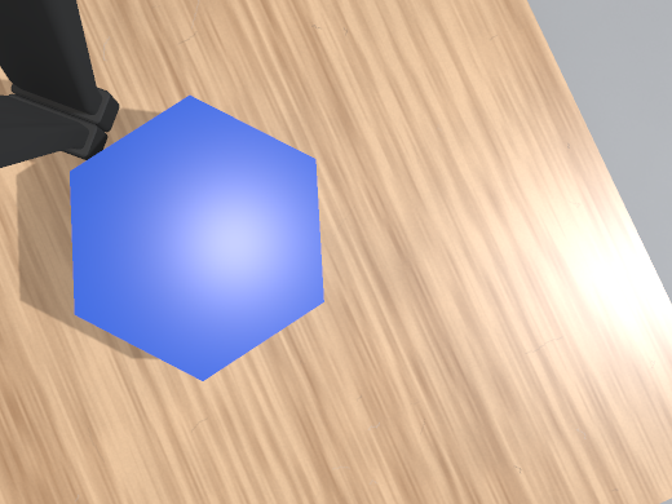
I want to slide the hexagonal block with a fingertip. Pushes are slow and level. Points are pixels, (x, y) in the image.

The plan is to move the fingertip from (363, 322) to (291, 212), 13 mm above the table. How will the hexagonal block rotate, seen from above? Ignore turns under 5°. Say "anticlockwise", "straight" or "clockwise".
anticlockwise

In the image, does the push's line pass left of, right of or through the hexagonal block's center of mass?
Right of it

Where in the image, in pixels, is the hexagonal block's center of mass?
(199, 237)
